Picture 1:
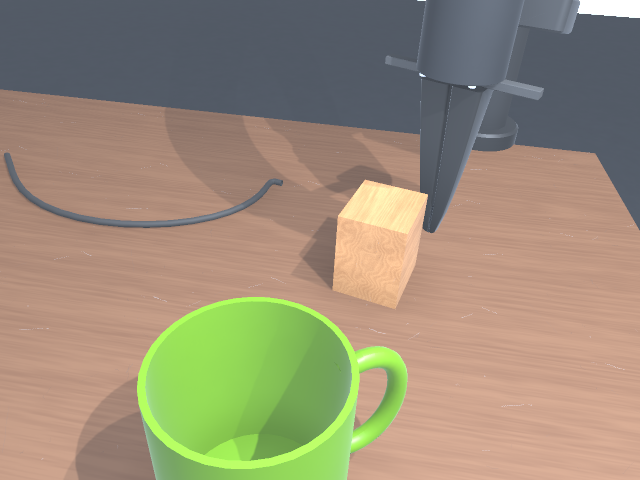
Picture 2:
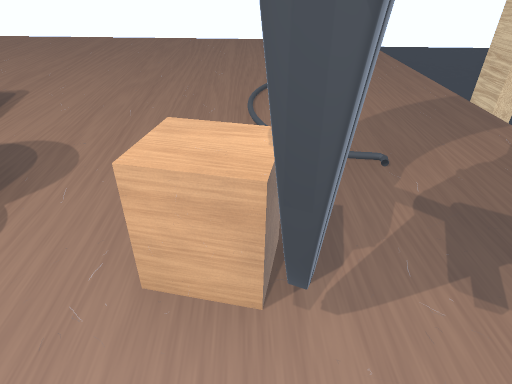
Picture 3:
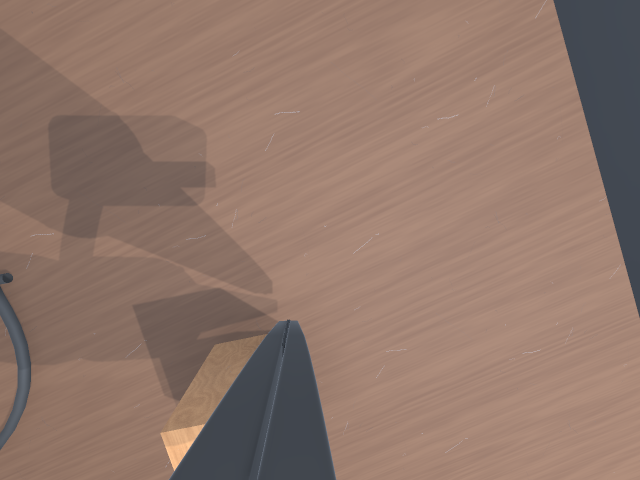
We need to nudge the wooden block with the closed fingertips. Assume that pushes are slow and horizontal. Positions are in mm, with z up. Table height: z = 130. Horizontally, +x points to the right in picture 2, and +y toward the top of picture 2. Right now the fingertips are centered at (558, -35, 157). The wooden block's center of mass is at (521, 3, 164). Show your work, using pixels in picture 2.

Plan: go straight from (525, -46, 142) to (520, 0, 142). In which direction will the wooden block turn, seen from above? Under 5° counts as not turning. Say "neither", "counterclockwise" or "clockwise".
Center of mass: (212, 209)
Path: (214, 329) to (214, 247)
The line of the push goes through the center of mass.
That leaves almost no lever to turn it.
Answer: neither
